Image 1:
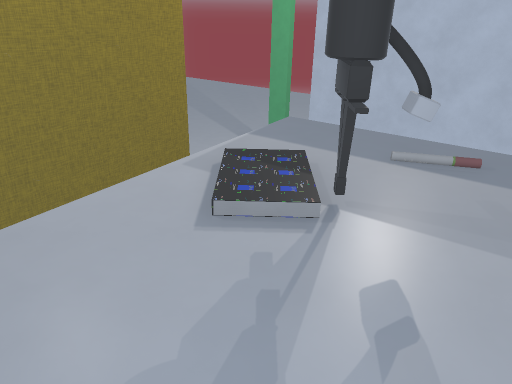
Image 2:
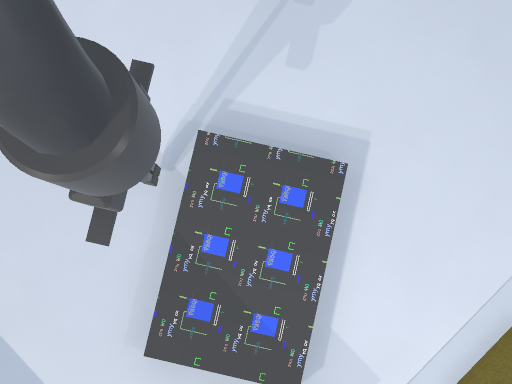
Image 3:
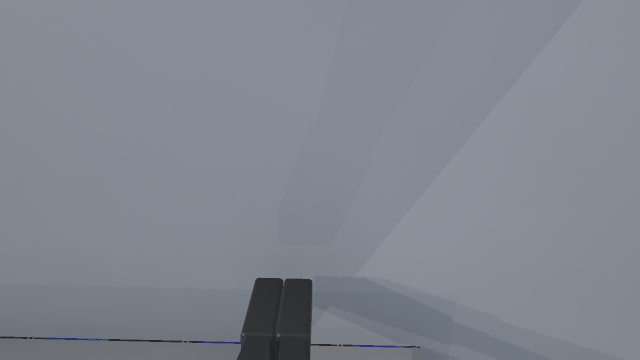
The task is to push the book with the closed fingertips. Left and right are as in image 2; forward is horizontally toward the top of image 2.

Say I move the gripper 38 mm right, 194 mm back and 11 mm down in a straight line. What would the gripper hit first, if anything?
The book
